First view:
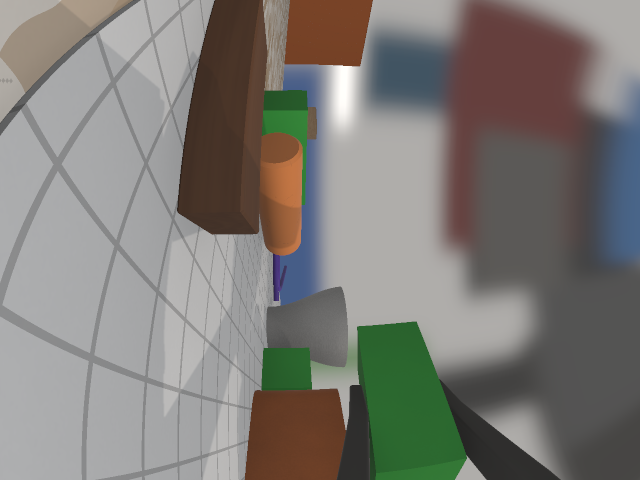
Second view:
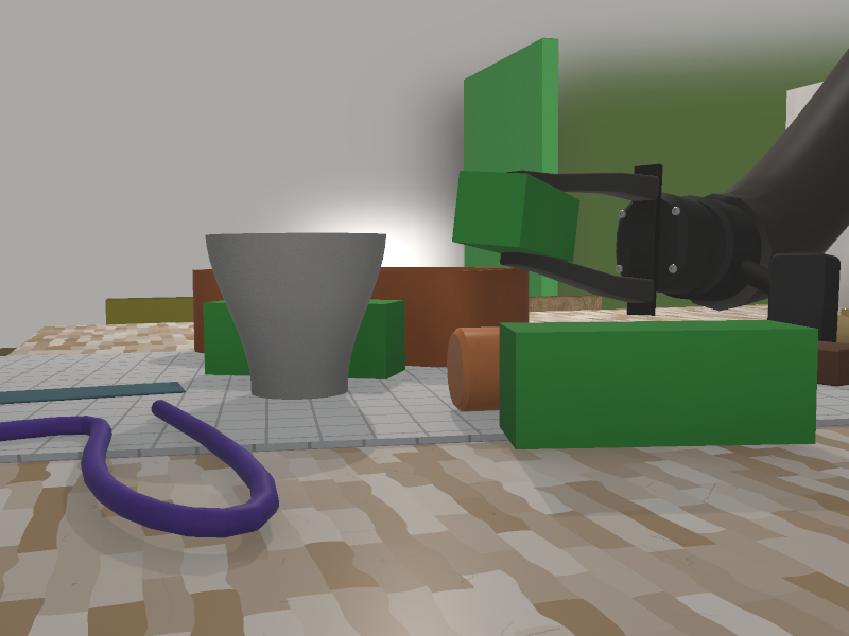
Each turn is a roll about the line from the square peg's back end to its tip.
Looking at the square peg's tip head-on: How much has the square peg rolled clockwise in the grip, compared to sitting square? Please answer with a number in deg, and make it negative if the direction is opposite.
4

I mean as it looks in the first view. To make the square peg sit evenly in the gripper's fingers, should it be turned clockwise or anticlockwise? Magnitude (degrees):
Clockwise, 4°

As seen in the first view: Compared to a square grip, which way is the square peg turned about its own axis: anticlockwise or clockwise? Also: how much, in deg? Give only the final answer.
Anticlockwise, 4°

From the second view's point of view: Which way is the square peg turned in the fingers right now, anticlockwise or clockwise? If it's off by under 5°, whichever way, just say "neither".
neither
